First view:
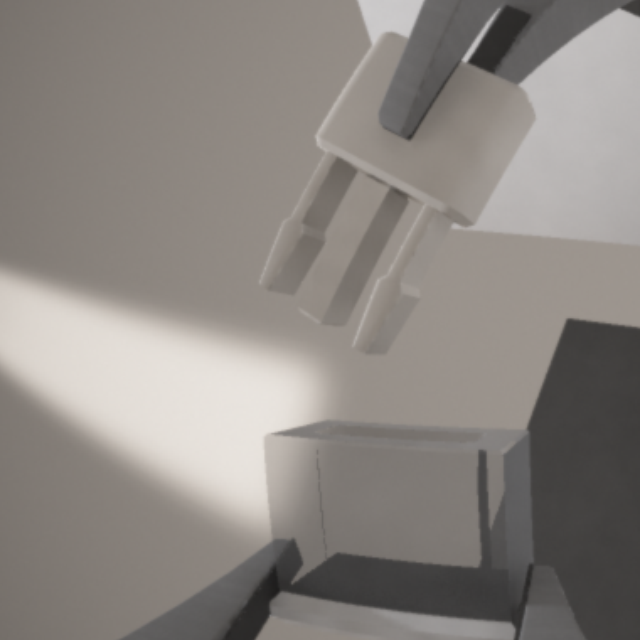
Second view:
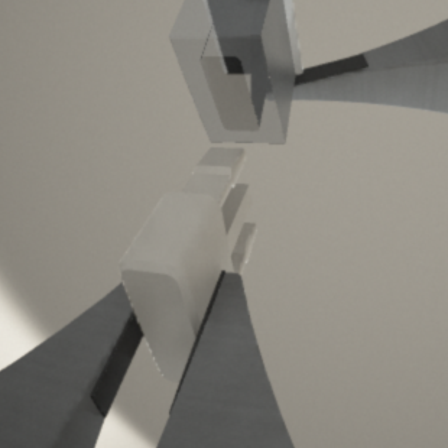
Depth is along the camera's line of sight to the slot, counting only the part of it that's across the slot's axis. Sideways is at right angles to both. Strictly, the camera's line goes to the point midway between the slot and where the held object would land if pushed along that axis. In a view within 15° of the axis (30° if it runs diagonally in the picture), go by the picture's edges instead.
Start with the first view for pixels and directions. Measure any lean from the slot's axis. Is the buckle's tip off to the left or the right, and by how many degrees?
The left, 25°
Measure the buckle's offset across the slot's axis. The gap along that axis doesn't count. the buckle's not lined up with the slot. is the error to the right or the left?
to the left
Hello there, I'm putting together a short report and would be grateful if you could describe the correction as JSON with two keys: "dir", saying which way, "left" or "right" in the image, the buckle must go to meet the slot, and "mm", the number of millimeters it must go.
{"dir": "right", "mm": 11}
